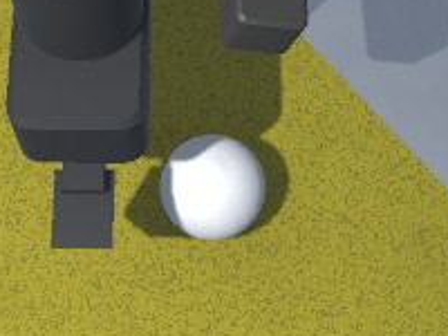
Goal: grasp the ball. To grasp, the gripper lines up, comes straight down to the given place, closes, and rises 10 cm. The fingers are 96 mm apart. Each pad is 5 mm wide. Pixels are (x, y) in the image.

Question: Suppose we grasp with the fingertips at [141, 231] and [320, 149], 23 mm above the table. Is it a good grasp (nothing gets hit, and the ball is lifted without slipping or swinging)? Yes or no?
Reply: Yes
